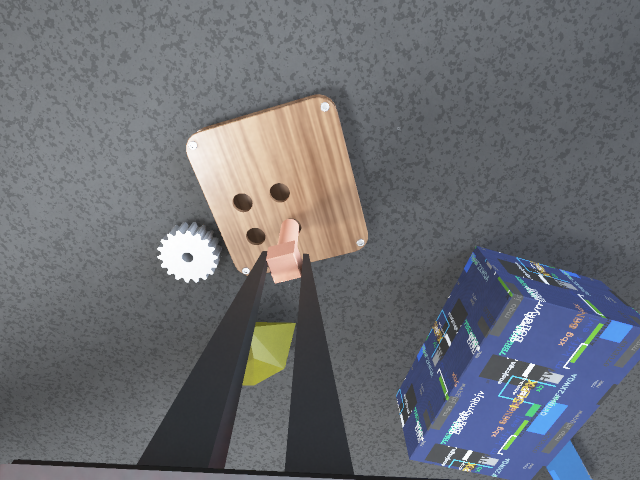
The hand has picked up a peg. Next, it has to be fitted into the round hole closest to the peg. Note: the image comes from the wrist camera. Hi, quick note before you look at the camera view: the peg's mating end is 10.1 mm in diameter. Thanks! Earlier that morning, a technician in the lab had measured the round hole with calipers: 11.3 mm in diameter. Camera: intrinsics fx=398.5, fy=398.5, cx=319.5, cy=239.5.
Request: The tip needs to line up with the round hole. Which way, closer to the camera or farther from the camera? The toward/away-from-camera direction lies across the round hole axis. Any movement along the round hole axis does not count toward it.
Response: farther

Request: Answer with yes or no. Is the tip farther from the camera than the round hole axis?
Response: no

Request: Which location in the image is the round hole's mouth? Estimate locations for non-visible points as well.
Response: [291, 227]

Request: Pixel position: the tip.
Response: [290, 226]

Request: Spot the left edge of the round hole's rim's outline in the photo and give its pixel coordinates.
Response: [281, 225]

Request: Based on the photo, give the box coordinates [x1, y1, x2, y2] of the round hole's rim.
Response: [281, 218, 301, 236]

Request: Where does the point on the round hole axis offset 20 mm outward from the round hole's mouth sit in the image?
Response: [288, 243]

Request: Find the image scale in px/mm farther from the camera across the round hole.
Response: 1.6

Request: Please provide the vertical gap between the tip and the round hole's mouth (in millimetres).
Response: 2.3 mm

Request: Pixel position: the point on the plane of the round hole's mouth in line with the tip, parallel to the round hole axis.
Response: [290, 224]
